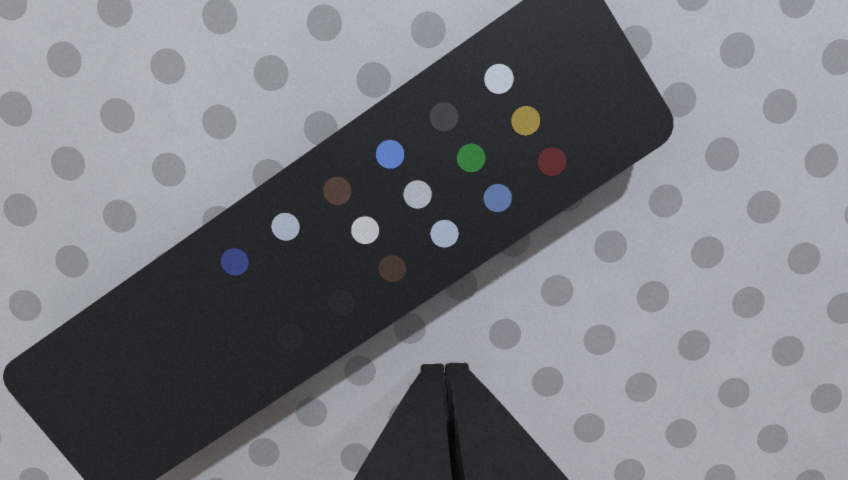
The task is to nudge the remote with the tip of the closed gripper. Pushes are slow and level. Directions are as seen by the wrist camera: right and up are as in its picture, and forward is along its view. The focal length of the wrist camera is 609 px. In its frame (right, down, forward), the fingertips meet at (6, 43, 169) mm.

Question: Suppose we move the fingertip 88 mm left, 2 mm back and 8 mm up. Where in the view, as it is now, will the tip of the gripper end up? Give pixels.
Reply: (126, 369)

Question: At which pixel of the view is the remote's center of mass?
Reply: (332, 249)

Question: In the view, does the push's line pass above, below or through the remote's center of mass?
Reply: Below it

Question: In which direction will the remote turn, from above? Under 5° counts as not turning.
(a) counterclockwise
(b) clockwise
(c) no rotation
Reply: b
